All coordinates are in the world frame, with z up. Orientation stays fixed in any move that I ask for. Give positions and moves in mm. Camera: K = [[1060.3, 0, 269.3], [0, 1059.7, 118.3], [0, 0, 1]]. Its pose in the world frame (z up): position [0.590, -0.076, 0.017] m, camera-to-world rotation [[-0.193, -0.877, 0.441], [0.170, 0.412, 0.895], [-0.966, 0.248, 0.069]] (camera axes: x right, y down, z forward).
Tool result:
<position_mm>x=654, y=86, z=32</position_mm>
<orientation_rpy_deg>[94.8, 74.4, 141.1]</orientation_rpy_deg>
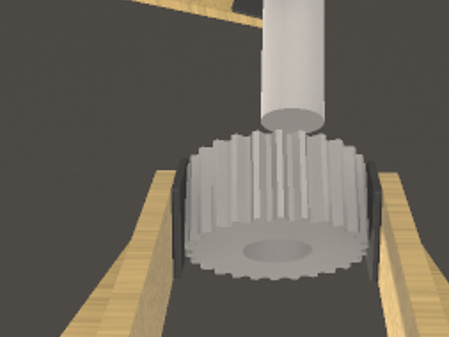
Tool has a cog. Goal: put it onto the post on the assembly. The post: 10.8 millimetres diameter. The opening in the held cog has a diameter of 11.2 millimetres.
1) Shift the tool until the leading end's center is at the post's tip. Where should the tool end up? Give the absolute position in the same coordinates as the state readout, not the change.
x=662, y=87, z=28

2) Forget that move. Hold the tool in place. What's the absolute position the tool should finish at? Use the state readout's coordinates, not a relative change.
x=654, y=86, z=32
